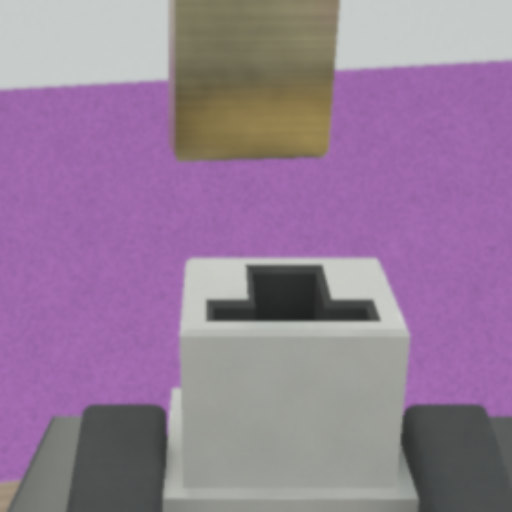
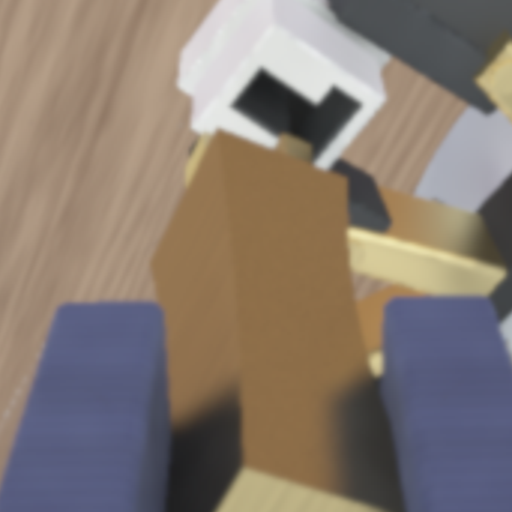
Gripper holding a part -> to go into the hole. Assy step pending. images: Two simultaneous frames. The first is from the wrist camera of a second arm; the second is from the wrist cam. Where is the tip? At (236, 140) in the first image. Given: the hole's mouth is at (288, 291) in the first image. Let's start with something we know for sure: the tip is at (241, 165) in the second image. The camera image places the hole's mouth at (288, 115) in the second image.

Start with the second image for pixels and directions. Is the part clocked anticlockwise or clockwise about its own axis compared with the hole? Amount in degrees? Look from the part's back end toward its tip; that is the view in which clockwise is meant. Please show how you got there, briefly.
Across its tip, its midline runs from (196, 148) to (284, 182)
Matched to the hole, that would run from (200, 141) to (280, 189)
So it's rolled about 11° anticlockwise
Final answer: 11° anticlockwise
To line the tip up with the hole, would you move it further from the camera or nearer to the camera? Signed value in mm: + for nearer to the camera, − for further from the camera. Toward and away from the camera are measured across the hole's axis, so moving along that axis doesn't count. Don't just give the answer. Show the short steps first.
The second image: tip at (241, 165), hole at (288, 115)
The first image: tip at (236, 140), hole at (288, 291)
Let g be the gap along the axis, d the offset away from the second image's camera, and s the offset to the right in the second image
s ≈ -5.5 mm
In the second image it looks 5.0 mm out along the axis: 0.43 g + 0.9 d + 0.04 s = 5.0
In the first image it looks 11.2 mm out along the axis: 0.94 g - 0.23 d - 0.25 s = 11.2
Solving: g = 10.6 mm, d = 0.7 mm
Final answer: 0.7
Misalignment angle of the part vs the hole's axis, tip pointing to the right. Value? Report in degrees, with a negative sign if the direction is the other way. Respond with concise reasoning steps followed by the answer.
Tip at (241, 165)
50 mm back along its center line: (274, 477)
If it were straight, that would be at (242, 475)
The difference has a component of 32.5 px to the right
At about 13.27 px/mm, that's 32.5 / 13.27 = 2.4 mm
Its back end leans asin(2.4 / 50) = 3° that way, so its tip points to the left
Final answer: -3
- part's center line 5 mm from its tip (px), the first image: (238, 71)
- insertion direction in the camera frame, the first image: [0.00, 0.88, 0.47]
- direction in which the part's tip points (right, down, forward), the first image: [-0.02, 0.86, 0.51]
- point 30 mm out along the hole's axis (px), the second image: (299, 251)
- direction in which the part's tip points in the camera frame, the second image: [-0.08, -0.54, 0.84]
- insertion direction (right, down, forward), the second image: [-0.03, -0.54, 0.84]
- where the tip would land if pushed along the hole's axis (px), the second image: (240, 123)
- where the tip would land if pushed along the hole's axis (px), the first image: (235, 274)
